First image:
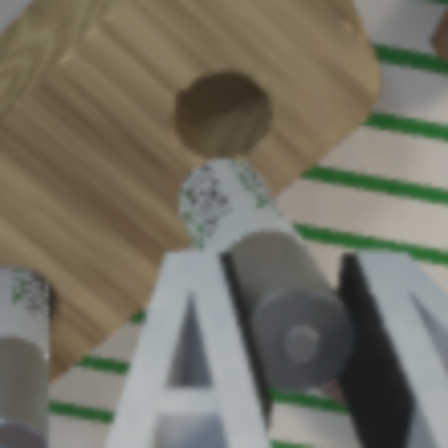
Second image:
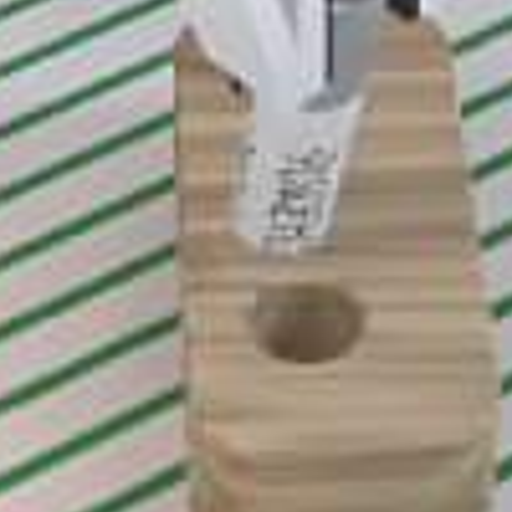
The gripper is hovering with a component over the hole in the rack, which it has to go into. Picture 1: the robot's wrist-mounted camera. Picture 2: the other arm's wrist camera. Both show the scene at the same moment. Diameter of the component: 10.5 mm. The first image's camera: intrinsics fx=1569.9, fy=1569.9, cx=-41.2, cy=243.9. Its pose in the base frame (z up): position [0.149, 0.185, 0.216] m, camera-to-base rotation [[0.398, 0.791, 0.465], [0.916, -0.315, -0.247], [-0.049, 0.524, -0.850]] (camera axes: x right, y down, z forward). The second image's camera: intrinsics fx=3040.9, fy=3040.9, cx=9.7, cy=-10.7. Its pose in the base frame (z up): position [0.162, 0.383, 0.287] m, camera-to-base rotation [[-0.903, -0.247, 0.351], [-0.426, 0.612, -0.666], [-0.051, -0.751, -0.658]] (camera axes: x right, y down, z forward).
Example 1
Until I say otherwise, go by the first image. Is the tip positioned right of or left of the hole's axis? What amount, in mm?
left, 1.9 mm
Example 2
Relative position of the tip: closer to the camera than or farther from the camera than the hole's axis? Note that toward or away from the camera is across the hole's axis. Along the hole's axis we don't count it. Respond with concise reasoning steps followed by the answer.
The first image: tip at (222, 200), hole at (223, 120)
The second image: tip at (278, 216), hole at (304, 316)
Let g be the gap along the axis, d the offset away from the first image's camera, and s the offset to the right in the first image
s ≈ -1.9 mm
In the first image it looks 9.2 mm out along the axis: 0.47 g + 0.88 d + 0.01 s = 9.2
In the second image it looks 10.6 mm out along the axis: 0.68 g + 0.36 d - 0.64 s = 10.6
Solving: g = 11.5 mm, d = 4.3 mm
Answer: farther
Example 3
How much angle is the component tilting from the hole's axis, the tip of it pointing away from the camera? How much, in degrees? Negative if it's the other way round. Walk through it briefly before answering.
If it were straight, the component would be seen about 31° from end-on
It's seen about 20° from end-on
Its rear end leans 31 - 20 = 11° closer to the camera, so its tip points farther from the camera
Answer: 11
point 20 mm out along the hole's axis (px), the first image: (239, 201)
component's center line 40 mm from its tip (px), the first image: (290, 326)
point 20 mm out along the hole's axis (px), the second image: (306, 185)
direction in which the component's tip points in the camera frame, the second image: [-0.06, 0.61, 0.79]
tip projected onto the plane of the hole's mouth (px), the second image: (277, 290)
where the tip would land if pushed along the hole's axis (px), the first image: (213, 153)
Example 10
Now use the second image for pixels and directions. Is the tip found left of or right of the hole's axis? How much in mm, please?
left, 2.9 mm
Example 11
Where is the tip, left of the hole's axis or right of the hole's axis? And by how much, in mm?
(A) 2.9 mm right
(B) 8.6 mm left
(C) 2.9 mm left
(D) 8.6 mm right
C
